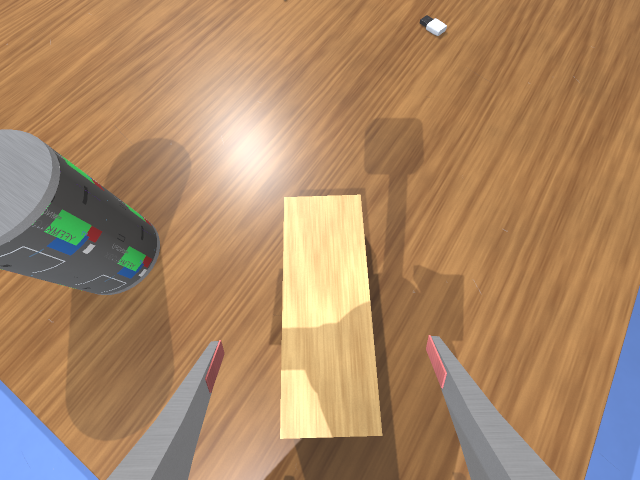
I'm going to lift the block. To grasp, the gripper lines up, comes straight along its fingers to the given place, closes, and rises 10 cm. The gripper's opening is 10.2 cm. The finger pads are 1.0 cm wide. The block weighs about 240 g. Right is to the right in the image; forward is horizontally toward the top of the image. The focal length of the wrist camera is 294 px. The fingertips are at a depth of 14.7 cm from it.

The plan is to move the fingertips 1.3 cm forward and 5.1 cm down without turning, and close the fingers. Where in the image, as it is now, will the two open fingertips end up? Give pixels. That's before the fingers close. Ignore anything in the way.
[249, 328] and [400, 324]

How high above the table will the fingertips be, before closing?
3.4 cm

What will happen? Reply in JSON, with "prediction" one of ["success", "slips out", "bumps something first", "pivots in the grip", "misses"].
{"prediction": "success"}

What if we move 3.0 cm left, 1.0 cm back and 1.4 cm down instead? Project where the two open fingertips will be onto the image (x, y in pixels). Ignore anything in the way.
[172, 367] and [363, 363]

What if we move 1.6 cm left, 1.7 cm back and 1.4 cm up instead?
[172, 387] and [406, 382]
